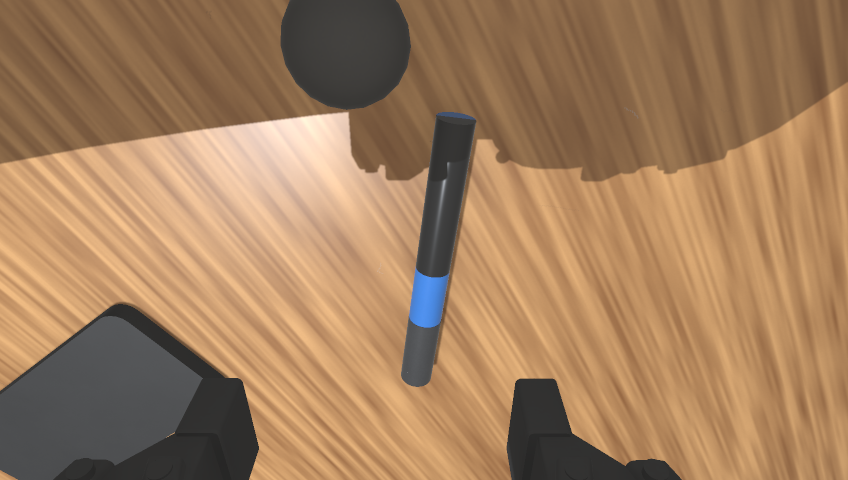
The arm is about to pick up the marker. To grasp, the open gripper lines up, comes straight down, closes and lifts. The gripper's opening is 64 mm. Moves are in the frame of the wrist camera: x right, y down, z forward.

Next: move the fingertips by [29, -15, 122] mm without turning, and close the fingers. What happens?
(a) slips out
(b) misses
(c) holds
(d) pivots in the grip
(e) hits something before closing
c

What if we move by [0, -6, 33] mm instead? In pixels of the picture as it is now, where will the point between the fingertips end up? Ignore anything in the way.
[390, 360]

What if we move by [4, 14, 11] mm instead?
[399, 454]

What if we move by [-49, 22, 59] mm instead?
[262, 418]
